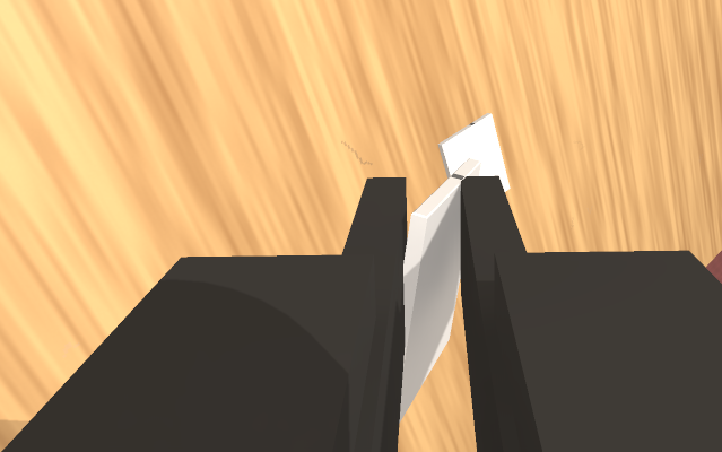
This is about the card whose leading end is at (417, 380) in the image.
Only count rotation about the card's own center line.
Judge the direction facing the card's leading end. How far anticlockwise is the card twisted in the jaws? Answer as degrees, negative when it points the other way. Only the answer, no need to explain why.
+20.1
